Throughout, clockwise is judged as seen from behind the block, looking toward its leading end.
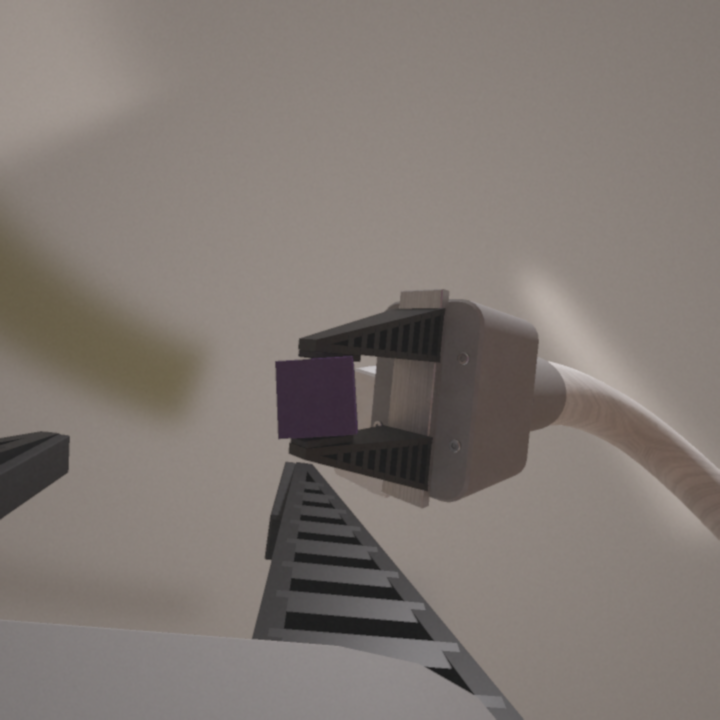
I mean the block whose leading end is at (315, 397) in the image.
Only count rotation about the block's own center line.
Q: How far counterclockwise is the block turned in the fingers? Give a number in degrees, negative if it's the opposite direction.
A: -9.0
